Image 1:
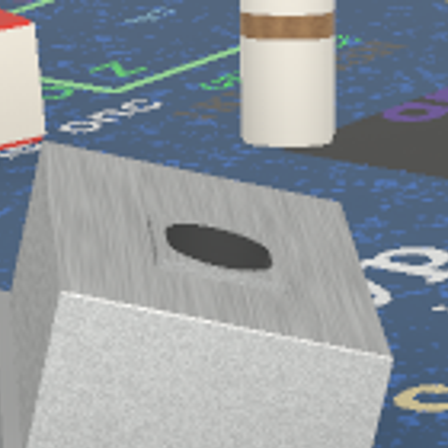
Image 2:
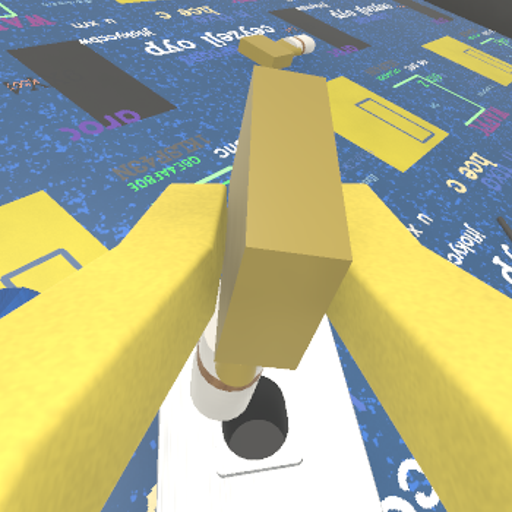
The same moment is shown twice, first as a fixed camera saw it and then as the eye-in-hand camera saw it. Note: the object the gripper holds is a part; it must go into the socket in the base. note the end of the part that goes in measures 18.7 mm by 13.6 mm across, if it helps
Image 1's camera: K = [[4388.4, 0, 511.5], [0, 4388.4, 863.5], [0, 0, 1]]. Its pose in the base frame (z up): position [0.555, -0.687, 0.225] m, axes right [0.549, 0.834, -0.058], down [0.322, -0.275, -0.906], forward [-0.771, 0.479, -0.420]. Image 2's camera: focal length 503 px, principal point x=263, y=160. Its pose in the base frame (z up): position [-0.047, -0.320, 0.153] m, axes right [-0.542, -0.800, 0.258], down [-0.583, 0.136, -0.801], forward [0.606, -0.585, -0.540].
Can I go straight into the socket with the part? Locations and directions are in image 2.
Not yet. Tilt the part's rear end 12° left and 8° away from the camera, pivoting on its tip. Twist it 8° counterclockwise, as seen from its rear end. Shift the part 6.6 mm right. Then push it straight in.

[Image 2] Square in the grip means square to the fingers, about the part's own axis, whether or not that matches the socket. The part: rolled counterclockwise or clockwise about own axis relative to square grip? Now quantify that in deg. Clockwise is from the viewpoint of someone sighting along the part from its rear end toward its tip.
clockwise, 1°
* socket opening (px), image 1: x=218, y=247
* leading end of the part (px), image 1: x=288, y=139
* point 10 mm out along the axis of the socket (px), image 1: x=233, y=183
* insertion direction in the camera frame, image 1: [-0.24, 0.90, 0.37]
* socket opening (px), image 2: x=254, y=414
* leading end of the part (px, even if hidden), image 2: x=221, y=378
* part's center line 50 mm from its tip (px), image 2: x=264, y=240
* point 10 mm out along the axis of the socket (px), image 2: x=252, y=393
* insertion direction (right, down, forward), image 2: [0.04, 0.80, 0.59]
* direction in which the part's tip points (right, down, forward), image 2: [-0.19, 0.73, 0.66]
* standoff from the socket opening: 18.3 mm
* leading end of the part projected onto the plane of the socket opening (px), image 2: x=227, y=419
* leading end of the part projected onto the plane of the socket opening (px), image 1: x=261, y=255

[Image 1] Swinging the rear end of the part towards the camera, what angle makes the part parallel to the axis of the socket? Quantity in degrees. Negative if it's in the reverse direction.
+6

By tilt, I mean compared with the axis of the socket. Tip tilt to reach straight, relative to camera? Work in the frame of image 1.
6° away from the camera.

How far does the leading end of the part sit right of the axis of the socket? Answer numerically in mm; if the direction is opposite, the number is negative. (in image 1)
+6.5
